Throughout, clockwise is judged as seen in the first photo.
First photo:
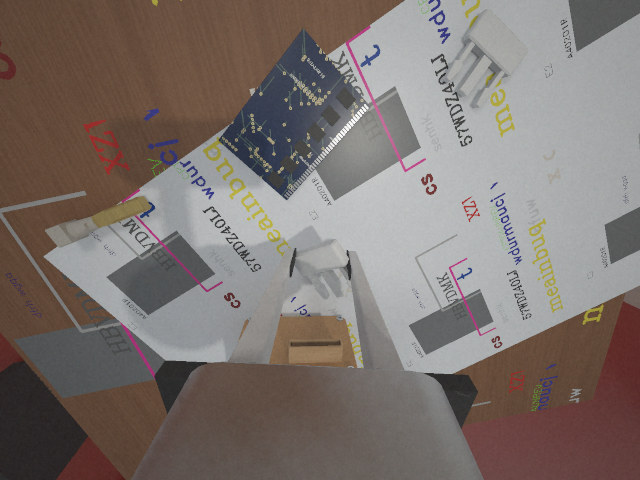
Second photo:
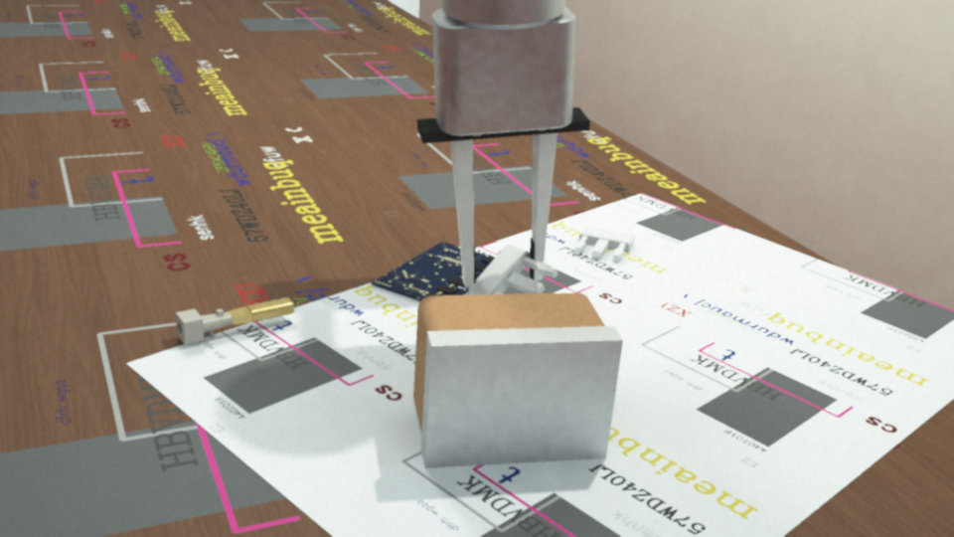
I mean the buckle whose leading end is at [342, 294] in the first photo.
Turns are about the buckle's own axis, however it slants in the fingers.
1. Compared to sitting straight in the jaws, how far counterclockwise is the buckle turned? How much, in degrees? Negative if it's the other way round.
-28.6
